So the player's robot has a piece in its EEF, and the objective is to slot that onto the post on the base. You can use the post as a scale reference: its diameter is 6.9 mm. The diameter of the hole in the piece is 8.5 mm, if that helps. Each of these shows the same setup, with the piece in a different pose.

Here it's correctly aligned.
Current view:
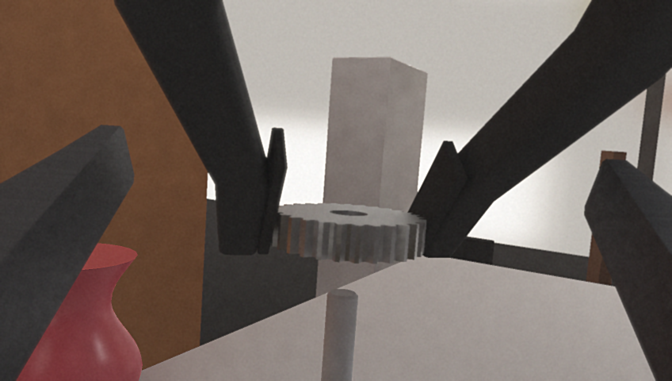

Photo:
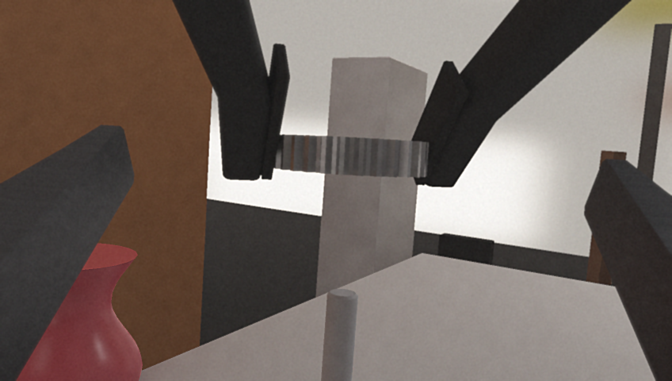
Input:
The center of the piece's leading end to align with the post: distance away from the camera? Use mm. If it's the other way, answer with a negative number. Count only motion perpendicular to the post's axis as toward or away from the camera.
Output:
-1.9

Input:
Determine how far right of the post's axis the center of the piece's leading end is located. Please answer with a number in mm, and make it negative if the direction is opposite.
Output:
-0.5
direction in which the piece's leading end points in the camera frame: [-0.05, 1.00, 0.08]

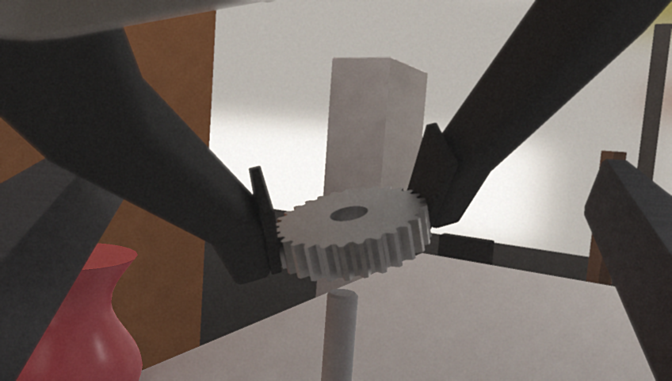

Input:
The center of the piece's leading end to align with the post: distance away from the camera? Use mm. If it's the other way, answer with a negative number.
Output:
-0.5

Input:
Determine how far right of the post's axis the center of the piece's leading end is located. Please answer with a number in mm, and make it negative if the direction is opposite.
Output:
1.8
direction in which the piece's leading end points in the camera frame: [0.18, 0.93, 0.31]

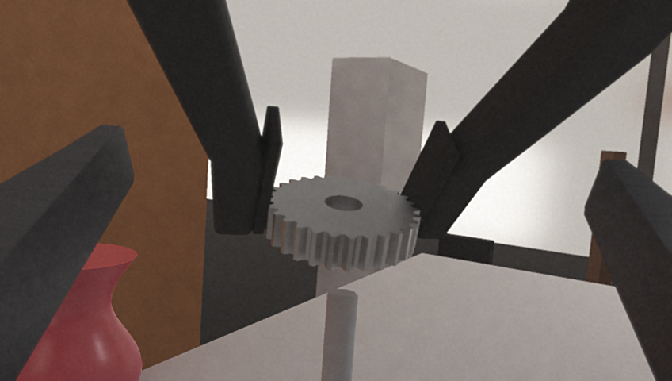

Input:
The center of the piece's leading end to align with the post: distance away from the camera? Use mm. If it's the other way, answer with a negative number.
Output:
-1.8

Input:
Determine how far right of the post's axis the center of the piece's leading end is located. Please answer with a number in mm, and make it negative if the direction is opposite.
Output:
-1.6
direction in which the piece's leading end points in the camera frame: [-0.11, 0.92, 0.37]

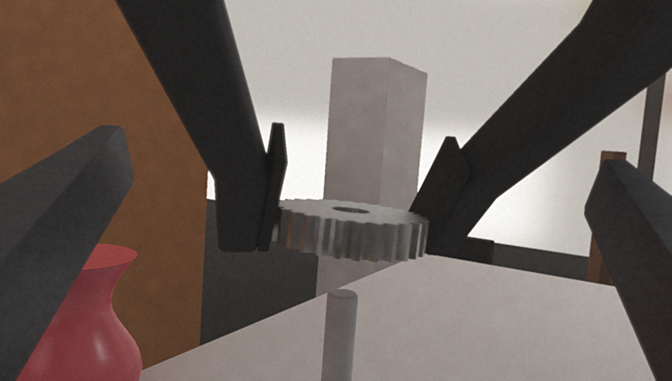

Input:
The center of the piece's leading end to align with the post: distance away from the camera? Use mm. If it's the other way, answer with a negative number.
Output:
1.6

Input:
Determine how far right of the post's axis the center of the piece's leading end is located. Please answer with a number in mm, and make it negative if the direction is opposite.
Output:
0.1
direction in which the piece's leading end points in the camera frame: [-0.11, 0.99, 0.09]

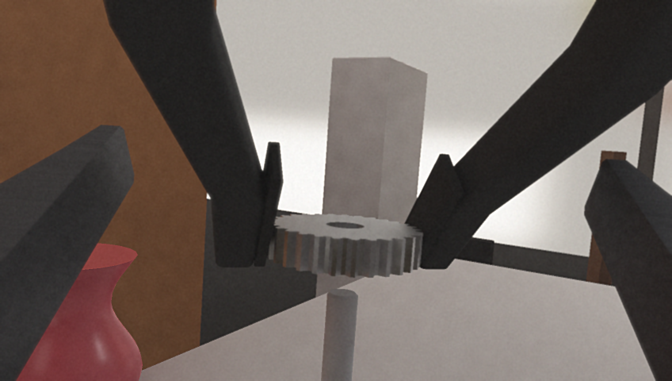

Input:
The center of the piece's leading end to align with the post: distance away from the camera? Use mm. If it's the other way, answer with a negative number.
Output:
0.2

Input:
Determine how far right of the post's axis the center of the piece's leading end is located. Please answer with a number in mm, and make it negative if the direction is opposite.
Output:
-0.6
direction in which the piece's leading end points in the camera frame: [-0.07, 0.99, 0.09]

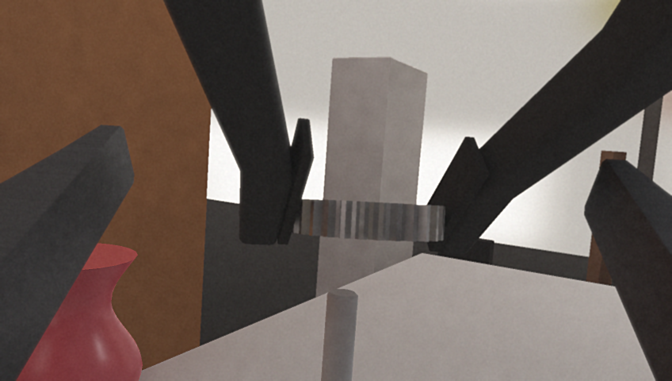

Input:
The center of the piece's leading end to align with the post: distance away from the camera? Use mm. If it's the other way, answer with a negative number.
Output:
-1.0

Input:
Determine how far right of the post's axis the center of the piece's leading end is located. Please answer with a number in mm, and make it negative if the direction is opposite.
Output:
4.1
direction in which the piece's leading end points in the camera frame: [-0.05, 1.00, -0.03]

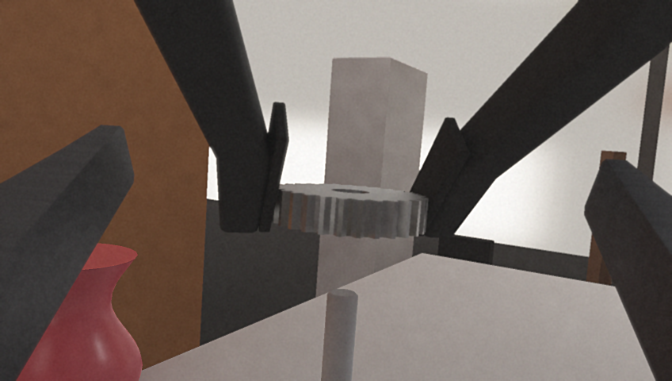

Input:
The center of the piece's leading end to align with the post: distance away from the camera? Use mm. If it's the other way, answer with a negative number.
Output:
0.0

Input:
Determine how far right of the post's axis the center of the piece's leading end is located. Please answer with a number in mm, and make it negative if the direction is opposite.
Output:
0.0
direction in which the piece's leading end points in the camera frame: [-0.07, 0.99, 0.09]
